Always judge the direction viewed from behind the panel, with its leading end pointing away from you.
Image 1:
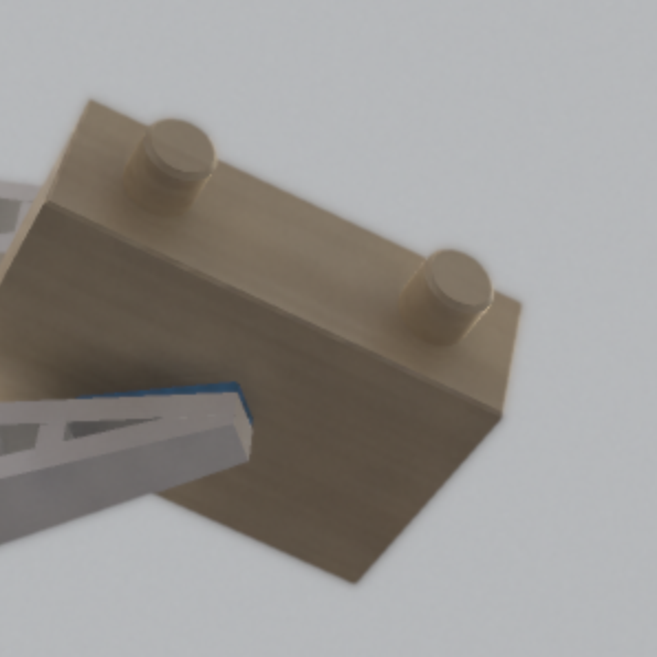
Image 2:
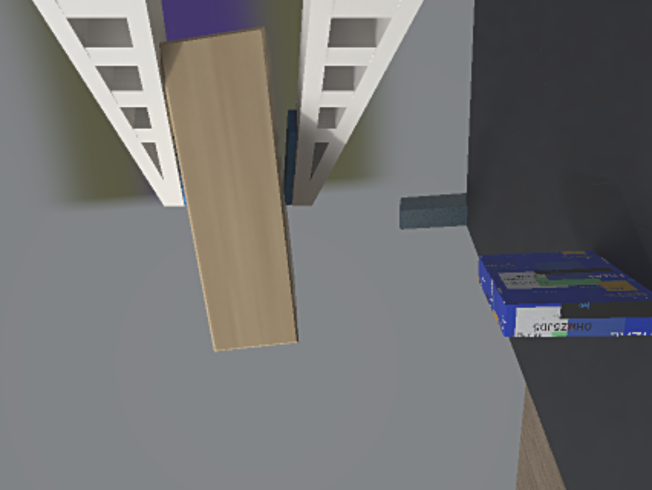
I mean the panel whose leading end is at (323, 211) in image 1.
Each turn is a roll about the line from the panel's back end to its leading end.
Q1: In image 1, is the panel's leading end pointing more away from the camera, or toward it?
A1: Toward
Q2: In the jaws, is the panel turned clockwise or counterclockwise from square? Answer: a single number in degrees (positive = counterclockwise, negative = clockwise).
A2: +8
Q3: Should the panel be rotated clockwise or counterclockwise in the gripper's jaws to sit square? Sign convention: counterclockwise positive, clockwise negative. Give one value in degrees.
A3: -8
